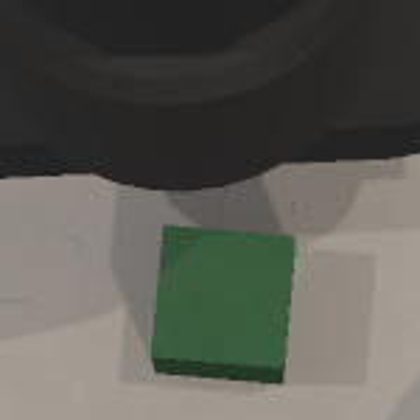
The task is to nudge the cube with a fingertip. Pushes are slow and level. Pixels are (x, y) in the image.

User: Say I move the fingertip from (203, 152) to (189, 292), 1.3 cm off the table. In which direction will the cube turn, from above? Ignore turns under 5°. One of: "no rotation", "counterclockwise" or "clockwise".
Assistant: counterclockwise
